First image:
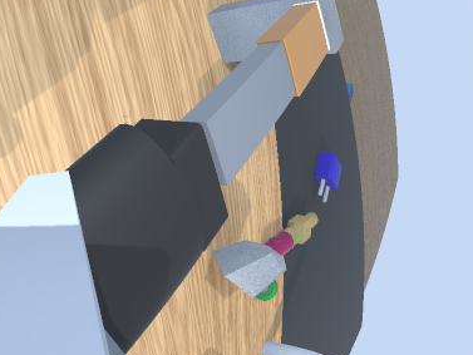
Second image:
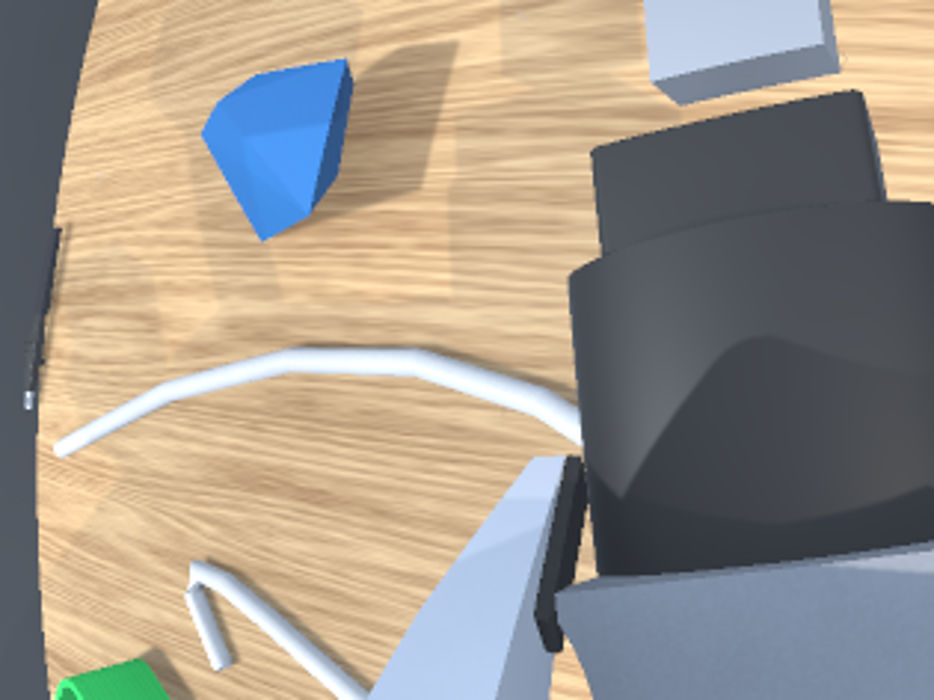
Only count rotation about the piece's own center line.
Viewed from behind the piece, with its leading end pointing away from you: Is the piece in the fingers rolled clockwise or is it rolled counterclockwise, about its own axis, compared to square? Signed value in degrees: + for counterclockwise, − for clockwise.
12
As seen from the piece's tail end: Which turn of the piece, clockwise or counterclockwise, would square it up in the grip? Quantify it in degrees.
Clockwise, 12°
